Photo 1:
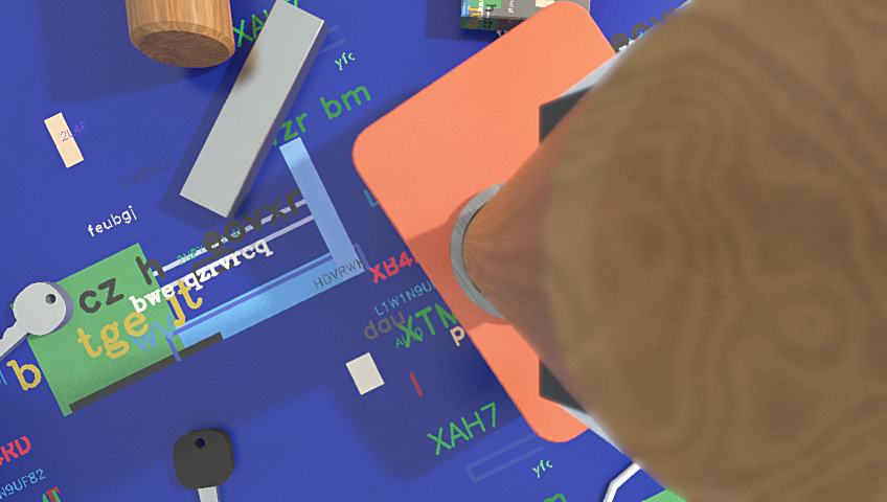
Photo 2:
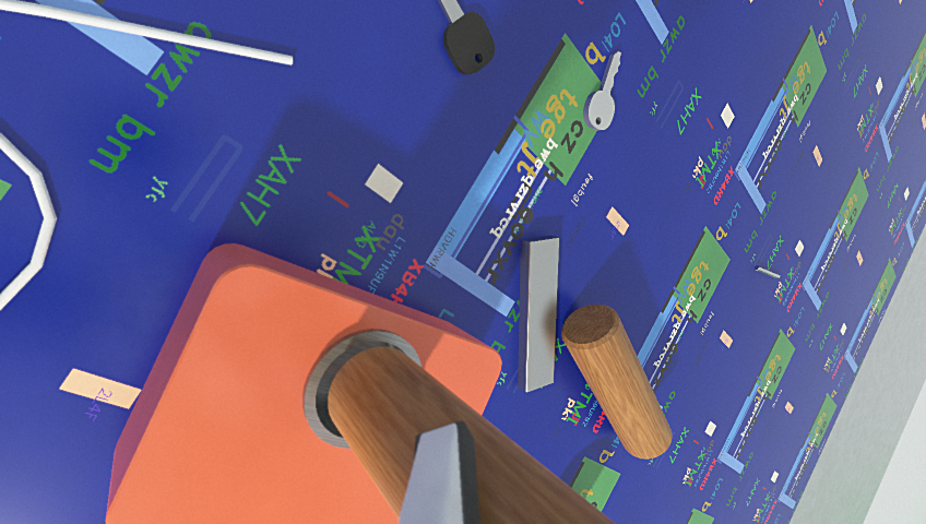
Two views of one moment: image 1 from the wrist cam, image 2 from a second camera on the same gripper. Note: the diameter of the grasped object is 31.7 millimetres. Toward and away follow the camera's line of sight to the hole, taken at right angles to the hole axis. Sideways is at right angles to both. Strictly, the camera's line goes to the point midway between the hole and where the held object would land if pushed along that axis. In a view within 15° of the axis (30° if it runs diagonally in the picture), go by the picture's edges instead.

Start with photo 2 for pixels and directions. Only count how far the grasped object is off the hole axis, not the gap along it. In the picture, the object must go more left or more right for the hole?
More left
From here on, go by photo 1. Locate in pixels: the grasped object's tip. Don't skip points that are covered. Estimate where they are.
(516, 250)
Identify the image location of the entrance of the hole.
(520, 250)
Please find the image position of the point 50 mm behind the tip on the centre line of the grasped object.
(559, 250)
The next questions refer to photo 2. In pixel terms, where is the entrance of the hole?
(367, 390)
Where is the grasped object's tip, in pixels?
(372, 389)
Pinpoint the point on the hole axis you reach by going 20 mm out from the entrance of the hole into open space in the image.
(392, 418)
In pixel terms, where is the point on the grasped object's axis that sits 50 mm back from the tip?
(449, 472)
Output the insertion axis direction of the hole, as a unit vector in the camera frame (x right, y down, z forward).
[-0.54, -0.20, 0.82]
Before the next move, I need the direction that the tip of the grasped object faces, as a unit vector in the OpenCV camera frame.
[-0.54, -0.20, 0.82]
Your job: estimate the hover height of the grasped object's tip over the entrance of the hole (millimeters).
1.3 mm
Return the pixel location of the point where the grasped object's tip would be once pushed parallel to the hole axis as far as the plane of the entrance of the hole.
(371, 387)
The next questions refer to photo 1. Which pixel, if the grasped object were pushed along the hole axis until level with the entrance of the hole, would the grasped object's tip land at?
(515, 250)
